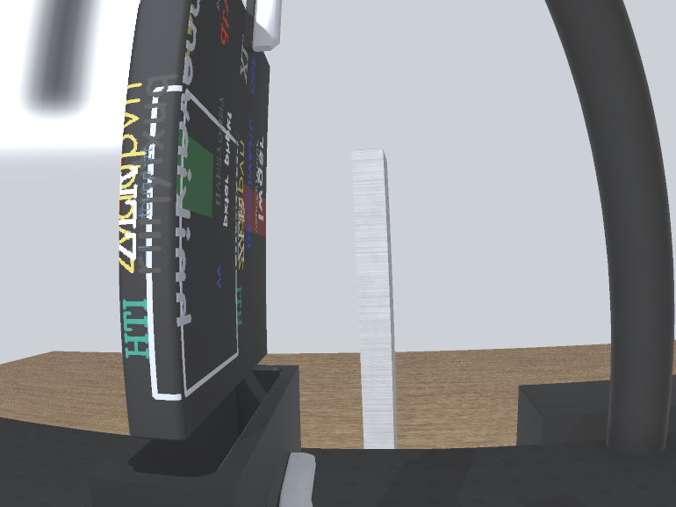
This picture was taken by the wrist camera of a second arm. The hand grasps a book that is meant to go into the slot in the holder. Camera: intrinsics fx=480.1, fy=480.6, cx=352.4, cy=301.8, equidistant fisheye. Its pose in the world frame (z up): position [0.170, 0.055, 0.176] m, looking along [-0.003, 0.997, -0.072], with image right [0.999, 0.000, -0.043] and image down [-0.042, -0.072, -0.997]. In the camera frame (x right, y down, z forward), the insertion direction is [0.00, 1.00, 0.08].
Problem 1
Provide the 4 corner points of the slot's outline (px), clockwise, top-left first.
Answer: (124, 468), (236, 367), (282, 368), (209, 476)
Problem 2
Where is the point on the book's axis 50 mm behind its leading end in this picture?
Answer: (215, 171)
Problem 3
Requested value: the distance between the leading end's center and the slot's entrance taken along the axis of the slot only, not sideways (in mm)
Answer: 5 mm
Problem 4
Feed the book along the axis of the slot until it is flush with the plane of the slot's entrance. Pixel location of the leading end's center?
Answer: (219, 403)
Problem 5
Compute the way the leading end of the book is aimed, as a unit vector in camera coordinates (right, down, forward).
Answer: [0.00, 1.00, 0.08]
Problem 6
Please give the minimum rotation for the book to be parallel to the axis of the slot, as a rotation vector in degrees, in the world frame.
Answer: [0, 0, 0]
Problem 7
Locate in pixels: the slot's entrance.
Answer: (227, 403)
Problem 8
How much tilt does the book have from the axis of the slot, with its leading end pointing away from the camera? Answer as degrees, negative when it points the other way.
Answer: 0
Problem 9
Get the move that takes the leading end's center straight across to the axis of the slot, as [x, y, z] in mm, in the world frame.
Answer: [1.8, 0.7, -0.1]
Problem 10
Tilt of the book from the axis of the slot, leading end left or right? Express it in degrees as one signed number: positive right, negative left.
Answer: 0
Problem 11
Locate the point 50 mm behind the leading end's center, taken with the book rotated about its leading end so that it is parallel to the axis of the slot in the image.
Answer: (215, 171)
